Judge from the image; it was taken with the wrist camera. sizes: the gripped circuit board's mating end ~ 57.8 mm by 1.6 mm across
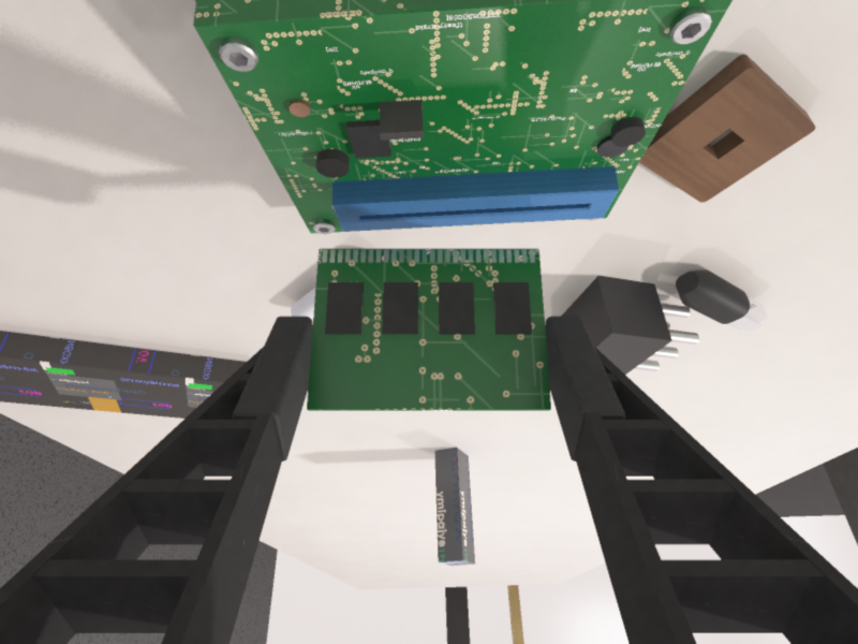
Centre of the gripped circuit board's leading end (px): [428, 249]
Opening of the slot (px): [473, 212]
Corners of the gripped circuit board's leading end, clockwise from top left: [322, 248], [535, 248], [534, 251], [323, 251]
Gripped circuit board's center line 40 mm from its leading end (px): [428, 401]
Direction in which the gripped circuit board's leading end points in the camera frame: [0.00, -0.95, 0.32]
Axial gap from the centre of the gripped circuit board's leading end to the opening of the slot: 7 mm
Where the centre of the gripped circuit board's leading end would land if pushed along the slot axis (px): [428, 226]
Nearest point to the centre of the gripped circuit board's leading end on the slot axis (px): [475, 237]
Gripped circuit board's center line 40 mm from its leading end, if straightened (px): [434, 401]
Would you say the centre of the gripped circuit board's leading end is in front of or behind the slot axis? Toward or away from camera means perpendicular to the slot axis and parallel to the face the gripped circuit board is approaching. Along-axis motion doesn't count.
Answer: Behind
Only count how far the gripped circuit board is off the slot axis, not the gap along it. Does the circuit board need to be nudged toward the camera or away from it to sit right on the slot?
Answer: Toward it
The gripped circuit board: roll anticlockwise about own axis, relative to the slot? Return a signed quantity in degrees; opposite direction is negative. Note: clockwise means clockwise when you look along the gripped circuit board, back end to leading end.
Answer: -2
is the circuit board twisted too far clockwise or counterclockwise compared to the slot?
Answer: clockwise
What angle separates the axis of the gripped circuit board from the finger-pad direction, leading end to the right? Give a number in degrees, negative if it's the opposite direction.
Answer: 0
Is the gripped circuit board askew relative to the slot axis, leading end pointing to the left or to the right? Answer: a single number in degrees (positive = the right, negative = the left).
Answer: 2
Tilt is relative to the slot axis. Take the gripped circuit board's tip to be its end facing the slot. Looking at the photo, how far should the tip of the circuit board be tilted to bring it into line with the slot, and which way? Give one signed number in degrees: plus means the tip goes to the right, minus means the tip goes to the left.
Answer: -2°
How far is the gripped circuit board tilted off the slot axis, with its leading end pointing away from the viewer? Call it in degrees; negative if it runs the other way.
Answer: 1
